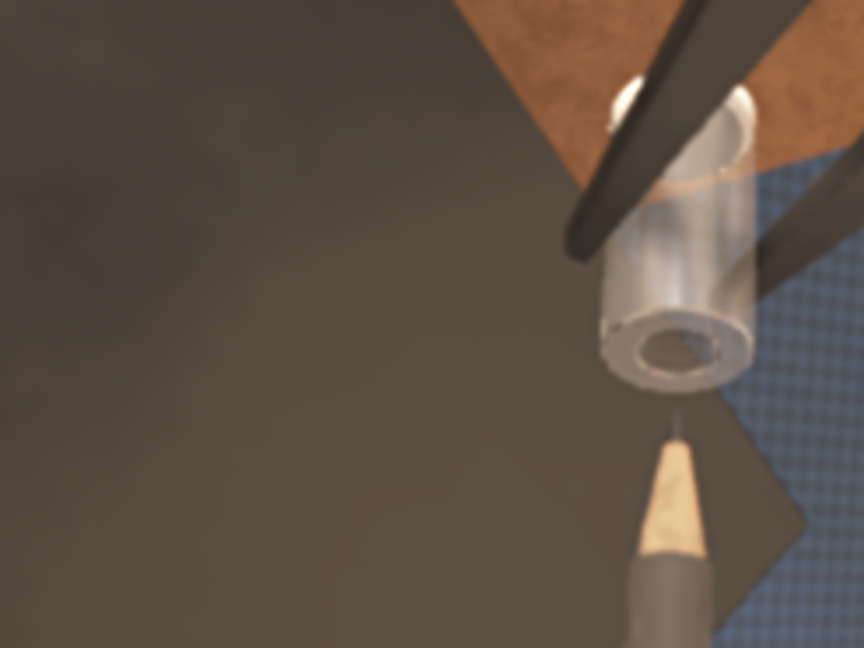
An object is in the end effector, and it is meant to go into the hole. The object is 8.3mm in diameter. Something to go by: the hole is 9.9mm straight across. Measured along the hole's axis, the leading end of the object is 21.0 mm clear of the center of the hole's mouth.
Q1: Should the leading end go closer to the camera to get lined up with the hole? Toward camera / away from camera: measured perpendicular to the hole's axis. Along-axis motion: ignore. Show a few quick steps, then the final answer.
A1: Leading end at (677, 411), hole at (677, 354)
Gap along the axis ≈ 21.0 mm
Pushed straight in, it lands at (681, 242)
Its miss has a component of 110.9 px closer to the camera
Scale that way ≈ 5.06 px/mm
Offset = 110.9 / 5.06 = 21.9 mm
Answer: No

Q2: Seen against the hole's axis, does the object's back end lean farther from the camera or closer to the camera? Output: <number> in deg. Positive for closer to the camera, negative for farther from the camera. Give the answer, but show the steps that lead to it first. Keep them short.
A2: If it were straight, the object would be seen about 60° from end-on
It's seen about 60° from end-on
Its back end leans 60 - 60 = 0°
Answer: 0

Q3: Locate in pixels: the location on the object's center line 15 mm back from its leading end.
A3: (671, 542)

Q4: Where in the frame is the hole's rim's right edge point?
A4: (717, 354)

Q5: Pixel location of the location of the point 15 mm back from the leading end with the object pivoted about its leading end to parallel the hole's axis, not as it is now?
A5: (674, 542)

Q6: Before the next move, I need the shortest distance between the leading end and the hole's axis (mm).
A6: 21.9
